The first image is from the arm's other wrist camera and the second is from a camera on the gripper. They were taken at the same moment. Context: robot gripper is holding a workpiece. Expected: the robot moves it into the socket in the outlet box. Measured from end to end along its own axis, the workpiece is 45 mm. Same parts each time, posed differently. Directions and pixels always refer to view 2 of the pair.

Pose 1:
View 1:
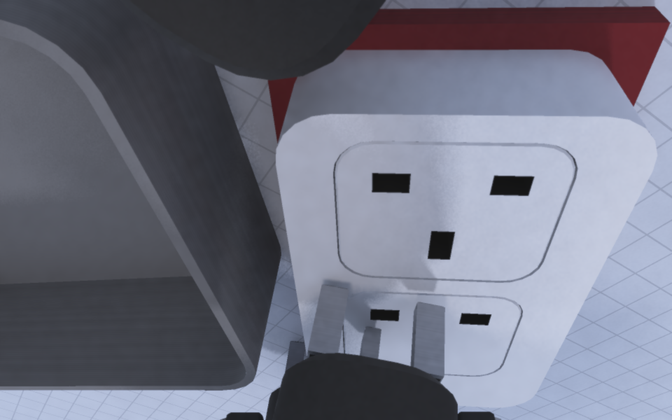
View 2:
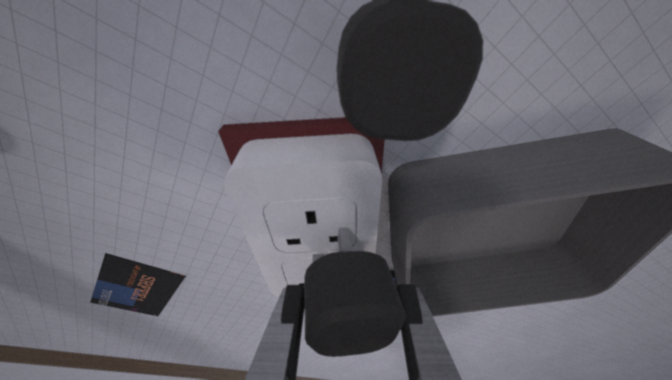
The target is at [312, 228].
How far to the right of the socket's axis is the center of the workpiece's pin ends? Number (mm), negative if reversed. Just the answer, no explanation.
14

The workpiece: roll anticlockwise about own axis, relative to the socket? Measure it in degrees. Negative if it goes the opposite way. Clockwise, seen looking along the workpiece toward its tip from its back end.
-8
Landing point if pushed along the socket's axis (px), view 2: [340, 239]

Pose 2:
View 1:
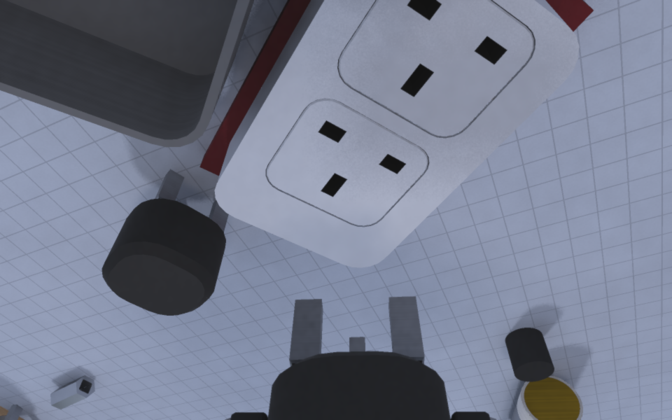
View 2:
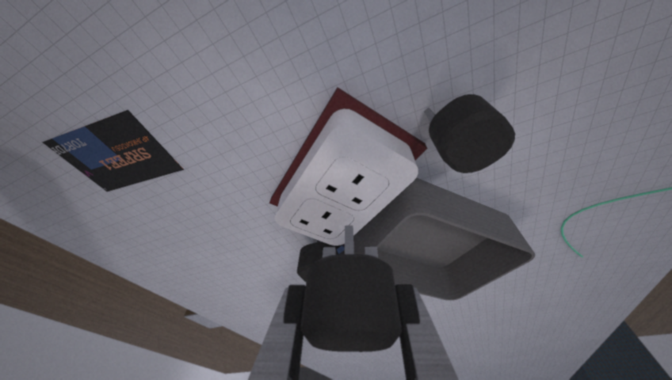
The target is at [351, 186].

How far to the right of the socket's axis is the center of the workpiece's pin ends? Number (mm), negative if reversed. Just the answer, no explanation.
-2

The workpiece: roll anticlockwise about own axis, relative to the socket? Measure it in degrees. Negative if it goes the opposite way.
35
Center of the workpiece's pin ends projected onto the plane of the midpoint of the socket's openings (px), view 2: [348, 174]
